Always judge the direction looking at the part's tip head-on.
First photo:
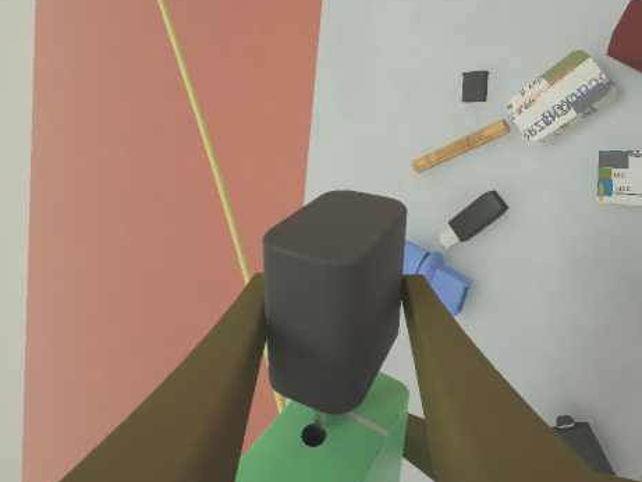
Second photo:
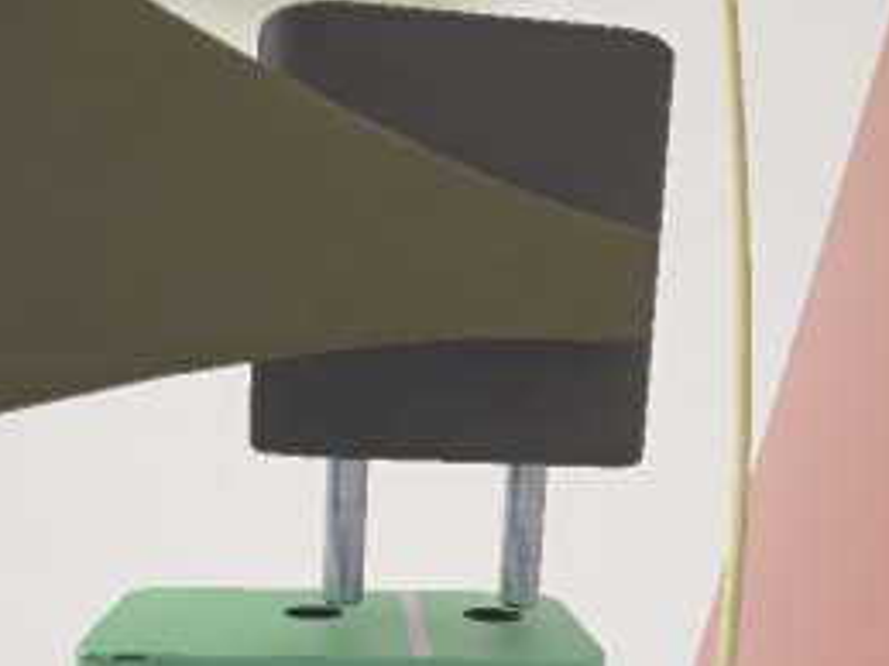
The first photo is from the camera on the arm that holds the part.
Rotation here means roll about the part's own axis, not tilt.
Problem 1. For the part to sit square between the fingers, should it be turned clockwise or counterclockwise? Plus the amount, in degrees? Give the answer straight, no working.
26 deg clockwise
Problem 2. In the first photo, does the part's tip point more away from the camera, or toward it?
away
